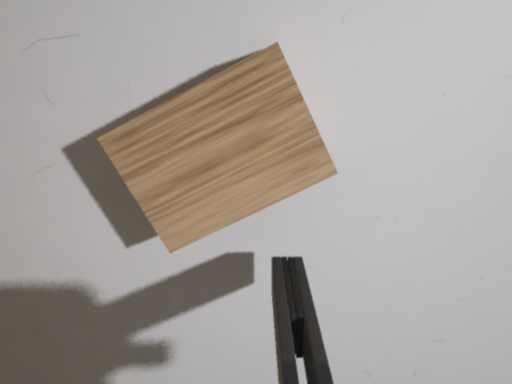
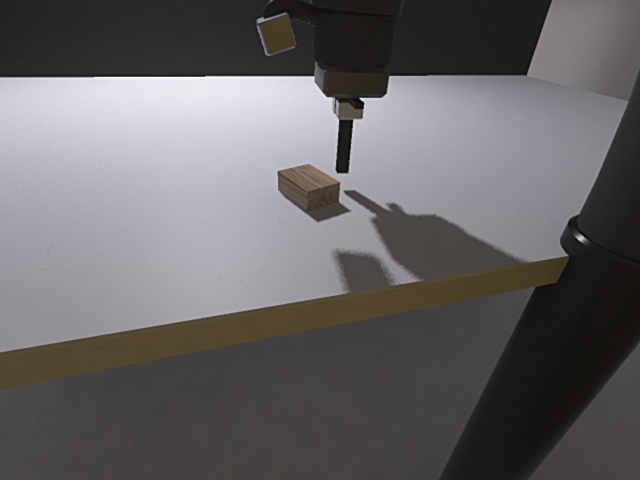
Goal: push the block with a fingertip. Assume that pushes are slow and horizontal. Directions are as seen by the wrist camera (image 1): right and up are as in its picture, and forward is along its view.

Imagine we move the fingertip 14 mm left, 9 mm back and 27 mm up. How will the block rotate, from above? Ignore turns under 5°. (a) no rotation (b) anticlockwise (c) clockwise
a
